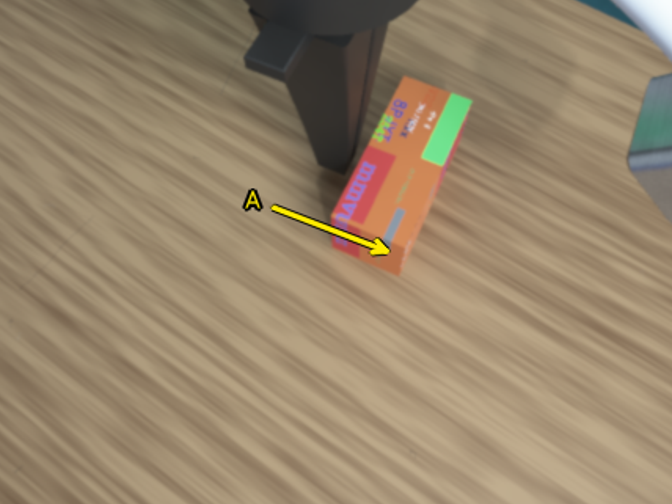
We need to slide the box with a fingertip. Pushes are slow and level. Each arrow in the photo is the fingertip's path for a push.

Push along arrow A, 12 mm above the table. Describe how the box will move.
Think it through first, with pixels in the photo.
The push goes from [273, 207] to [386, 251].
In the photo, it goes mostly right.
The center of mass is at [401, 175]. Projected to the push's height, it's at [400, 180].
The push's line passes below the center of mass.
Pushing right, below the center of mass, turns it counterclockwise.
Answer: It slides, and turns counterclockwise by about 35° (seen from above).
